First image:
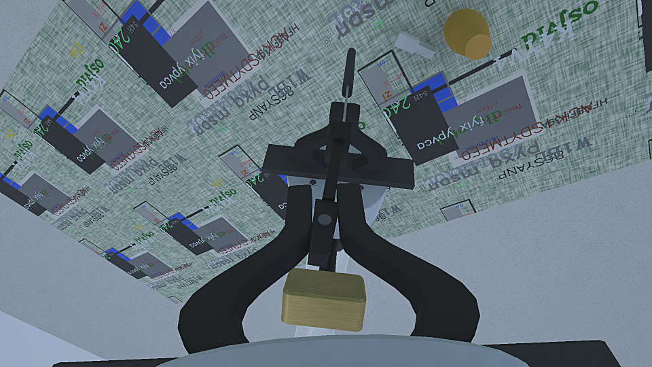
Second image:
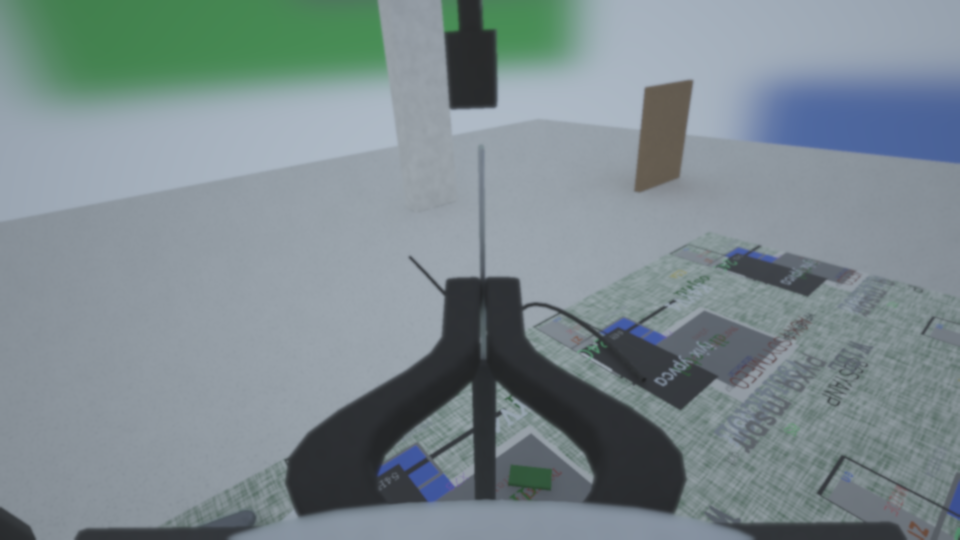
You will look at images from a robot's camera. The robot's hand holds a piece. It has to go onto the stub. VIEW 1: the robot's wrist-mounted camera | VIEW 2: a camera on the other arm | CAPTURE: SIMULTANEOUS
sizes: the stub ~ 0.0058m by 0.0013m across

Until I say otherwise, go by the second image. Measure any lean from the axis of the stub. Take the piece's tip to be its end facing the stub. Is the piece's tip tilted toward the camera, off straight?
No.
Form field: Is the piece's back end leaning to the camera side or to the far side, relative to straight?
The back end leans 2.6° to the camera side.
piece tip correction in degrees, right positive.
-1.7
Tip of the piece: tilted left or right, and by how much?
Right by 1.7°
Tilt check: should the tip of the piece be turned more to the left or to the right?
left
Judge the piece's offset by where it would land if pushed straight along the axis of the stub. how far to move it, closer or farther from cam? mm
closer, 4.1 mm
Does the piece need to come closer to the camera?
Yes.
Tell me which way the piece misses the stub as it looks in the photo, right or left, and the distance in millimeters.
Left, 1.1 millimeters
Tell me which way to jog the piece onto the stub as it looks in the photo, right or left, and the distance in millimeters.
Right, 1.1 millimeters
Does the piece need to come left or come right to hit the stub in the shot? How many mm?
Right, 1.1 mm
